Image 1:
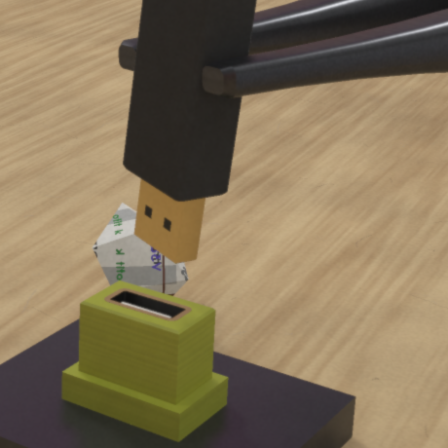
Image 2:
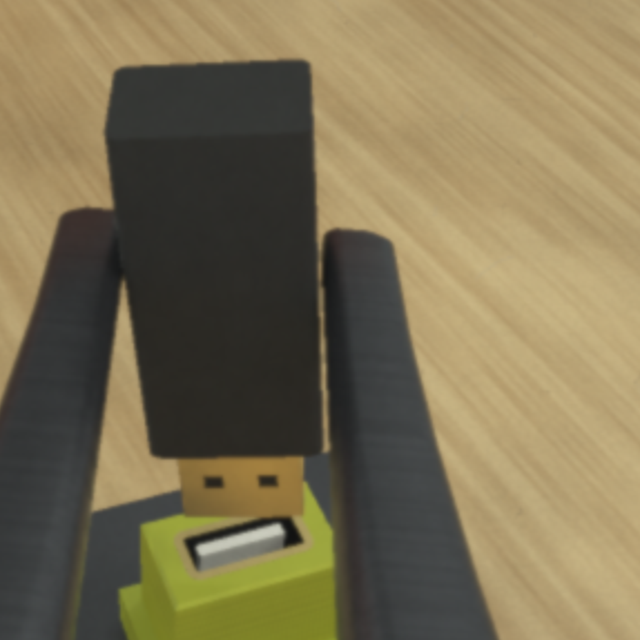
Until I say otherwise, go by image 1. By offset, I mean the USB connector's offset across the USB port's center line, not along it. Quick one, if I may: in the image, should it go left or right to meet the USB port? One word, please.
left
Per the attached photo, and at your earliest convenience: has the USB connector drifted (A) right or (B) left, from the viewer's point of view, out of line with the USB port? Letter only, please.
A
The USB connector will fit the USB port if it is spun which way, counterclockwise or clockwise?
counterclockwise
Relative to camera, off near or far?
Far
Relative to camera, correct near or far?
Near
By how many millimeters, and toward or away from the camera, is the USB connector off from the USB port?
1.6 mm away from the camera.
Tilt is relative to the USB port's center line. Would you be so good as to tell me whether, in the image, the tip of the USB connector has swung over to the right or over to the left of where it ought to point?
It has swung 4.9° over to the left.
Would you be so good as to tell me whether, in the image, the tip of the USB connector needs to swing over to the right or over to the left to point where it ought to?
It needs to swing 4.9° over to the right.
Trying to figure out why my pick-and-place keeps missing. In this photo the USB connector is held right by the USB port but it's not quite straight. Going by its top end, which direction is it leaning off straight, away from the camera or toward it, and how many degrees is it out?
Toward the camera, 2.9°
